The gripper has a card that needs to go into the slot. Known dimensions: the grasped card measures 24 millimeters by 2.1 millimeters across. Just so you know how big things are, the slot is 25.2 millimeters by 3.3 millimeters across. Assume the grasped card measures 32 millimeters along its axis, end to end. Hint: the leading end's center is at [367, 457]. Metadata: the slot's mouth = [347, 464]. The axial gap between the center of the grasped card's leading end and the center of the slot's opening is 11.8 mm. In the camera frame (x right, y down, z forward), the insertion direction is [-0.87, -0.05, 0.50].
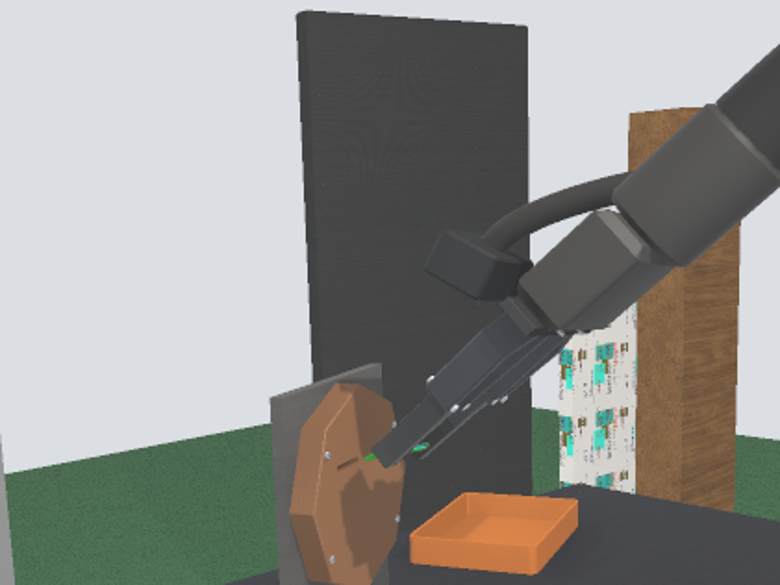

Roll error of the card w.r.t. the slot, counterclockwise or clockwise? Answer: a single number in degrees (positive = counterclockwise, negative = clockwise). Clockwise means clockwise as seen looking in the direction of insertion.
-6.3
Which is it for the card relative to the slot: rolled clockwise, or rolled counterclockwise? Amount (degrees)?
Clockwise, 6.3 degrees
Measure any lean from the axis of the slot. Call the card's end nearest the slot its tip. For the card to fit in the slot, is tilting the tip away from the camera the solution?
Yes
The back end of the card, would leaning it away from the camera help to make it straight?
No
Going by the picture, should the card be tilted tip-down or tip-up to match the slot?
tip-up
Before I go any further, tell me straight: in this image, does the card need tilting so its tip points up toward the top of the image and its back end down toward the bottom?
Yes
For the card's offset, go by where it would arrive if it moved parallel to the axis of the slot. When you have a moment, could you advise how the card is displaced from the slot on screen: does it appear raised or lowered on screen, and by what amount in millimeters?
Raised, 4 mm
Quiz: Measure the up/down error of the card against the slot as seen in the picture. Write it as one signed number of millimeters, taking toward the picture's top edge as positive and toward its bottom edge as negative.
+4 mm
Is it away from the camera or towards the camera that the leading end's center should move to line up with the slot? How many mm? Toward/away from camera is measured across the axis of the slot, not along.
Unclear from this view: probably between 5 mm towards and 5 mm away. I'd look again from closer, or from another side.
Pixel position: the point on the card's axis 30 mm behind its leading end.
[423, 446]
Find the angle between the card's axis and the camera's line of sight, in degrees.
81.6 degrees
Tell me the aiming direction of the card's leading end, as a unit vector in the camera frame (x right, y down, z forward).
[-0.96, 0.19, 0.22]
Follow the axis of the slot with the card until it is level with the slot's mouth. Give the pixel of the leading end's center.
[347, 456]
